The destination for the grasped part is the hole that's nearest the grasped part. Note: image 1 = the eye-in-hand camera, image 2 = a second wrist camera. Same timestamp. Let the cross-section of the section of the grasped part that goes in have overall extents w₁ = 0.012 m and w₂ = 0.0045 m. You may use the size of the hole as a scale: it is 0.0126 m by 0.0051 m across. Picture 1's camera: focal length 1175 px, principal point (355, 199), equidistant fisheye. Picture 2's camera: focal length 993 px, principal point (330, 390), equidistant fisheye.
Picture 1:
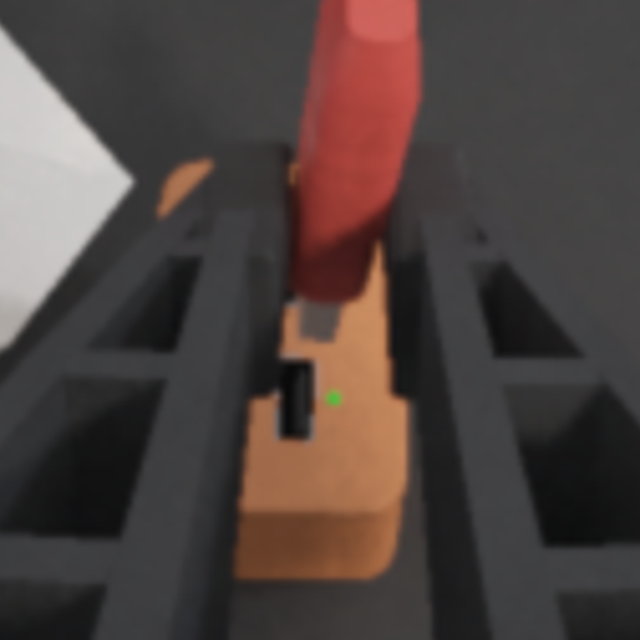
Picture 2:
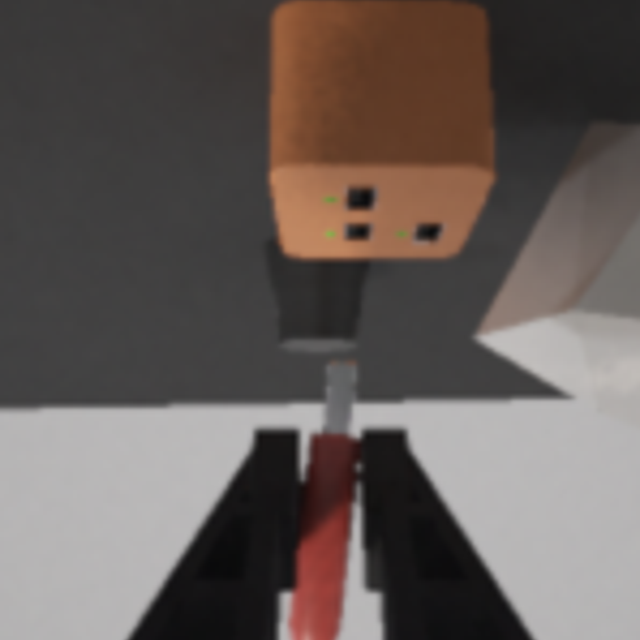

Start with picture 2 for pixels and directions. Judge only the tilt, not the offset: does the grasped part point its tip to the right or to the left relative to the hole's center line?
right

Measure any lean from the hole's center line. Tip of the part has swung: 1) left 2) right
2

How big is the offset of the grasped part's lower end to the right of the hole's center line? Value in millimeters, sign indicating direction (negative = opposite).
-3.1

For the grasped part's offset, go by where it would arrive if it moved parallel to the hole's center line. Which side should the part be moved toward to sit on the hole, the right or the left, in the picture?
right

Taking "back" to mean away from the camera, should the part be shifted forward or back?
back

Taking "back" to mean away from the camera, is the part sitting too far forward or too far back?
too far forward

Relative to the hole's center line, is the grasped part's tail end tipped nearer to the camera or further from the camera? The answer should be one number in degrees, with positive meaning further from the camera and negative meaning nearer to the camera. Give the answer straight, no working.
0.3
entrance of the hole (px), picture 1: (296, 398)
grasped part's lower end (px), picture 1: (317, 298)
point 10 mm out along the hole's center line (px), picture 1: (294, 365)
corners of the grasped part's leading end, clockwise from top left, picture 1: (299, 253), (336, 256), (335, 344), (296, 341)
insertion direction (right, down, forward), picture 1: [-0.02, 0.58, 0.81]
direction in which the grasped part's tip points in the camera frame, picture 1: [-0.13, 0.58, 0.80]
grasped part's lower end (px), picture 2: (343, 367)
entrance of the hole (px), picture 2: (360, 198)
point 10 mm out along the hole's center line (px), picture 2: (361, 252)
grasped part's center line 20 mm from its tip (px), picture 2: (330, 484)
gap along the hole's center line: 30.6 mm
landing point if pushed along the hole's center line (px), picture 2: (343, 195)
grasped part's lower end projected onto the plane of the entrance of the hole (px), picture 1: (318, 409)
